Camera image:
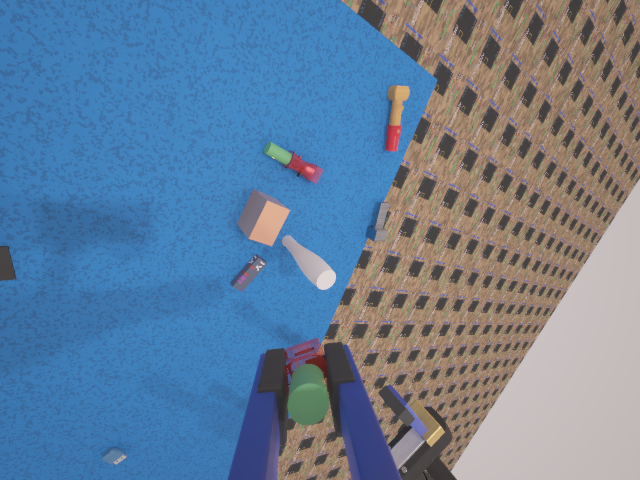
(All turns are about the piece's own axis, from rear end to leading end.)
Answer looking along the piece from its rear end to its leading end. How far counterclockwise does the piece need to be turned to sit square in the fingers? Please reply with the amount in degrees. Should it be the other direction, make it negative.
-12
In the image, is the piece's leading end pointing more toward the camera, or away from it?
Away
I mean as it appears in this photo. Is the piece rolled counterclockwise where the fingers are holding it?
Yes
